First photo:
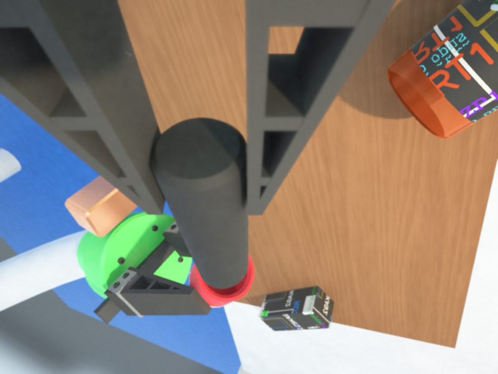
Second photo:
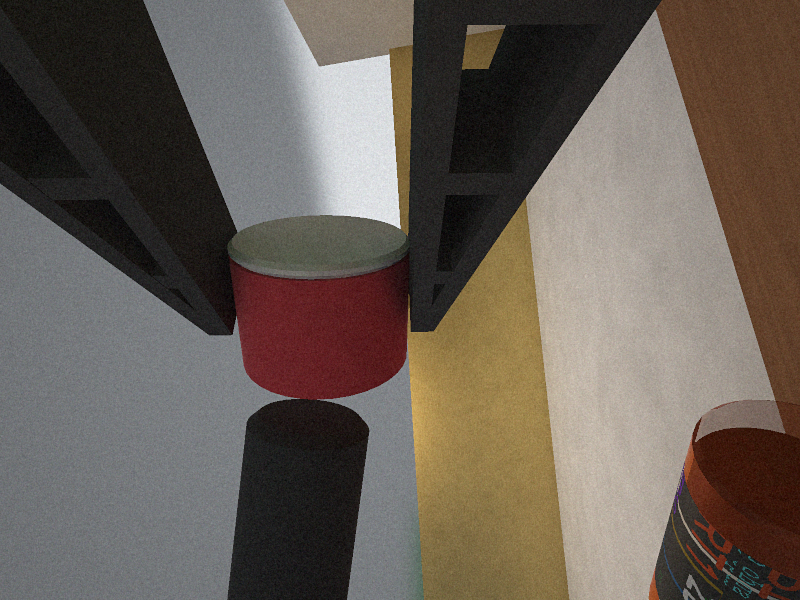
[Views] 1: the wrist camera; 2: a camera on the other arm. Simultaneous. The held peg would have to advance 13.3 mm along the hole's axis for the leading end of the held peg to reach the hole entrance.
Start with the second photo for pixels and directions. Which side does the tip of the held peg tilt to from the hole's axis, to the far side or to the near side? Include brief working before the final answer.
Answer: Tip at (310, 415)
30 mm back along its center line: (294, 550)
If it were straight, that would be at (318, 517)
The difference has a component of 35.2 px to the near side
At about 3.85 px/mm, that's 35.2 / 3.85 = 9.1 mm
Its back end leans asin(9.1 / 30) = 18° that way, so its tip points to the far side
So: far side
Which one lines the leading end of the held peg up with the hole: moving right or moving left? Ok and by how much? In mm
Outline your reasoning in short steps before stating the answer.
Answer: Tip at (310, 415), hole at (327, 350)
Gap along the axis ≈ 13.3 mm
Pushed straight in, it lands at (306, 360)
Its miss has a component of 20.9 px left
Scale that way ≈ 5.06 px/mm
Offset = 20.9 / 5.06 = 4.1 mm
So: right, 4.1 mm
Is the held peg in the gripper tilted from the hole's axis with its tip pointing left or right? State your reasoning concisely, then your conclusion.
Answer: Tip at (310, 415)
30 mm back along its center line: (294, 550)
If it were straight, that would be at (318, 517)
The difference has a component of 23.9 px left
At about 4.57 px/mm, that's 23.9 / 4.57 = 5.2 mm
Its back end leans asin(5.2 / 30) = 10° that way, so its tip points right
So: right
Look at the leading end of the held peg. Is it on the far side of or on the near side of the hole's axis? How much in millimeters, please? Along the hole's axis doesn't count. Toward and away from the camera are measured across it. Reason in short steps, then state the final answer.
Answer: The second photo: tip at (310, 415), hole at (327, 350)
The first photo: tip at (223, 264), hole at (226, 269)
Let g be the gap along the axis, d the offset away from the second photo's camera, and s the offset to the right in the second photo
s ≈ -4.1 mm
In the second photo it looks 13.2 mm out along the axis: 0.86 g - 0.51 d - 0.01 s = 13.2
In the first photo it looks -3.0 mm across the axis (down is positive): 1.0 d - 0.06 s = -3.0
Solving: g = 13.4 mm, d = -3.2 mm
So: near side, 3.2 mm
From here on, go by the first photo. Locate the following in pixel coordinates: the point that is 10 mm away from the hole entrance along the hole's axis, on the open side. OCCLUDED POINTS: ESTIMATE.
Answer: (231, 265)
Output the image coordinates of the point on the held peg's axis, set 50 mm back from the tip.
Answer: (212, 215)
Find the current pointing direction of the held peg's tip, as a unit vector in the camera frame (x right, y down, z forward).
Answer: [0.00, 0.57, 0.82]
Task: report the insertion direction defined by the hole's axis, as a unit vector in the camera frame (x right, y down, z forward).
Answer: [-0.34, 0.47, 0.82]
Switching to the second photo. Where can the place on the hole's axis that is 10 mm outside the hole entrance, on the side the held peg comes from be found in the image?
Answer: (329, 391)
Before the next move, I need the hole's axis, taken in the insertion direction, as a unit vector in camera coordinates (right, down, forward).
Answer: [0.02, -0.91, -0.41]
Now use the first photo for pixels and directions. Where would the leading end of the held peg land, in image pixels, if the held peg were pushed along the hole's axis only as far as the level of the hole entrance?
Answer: (217, 270)
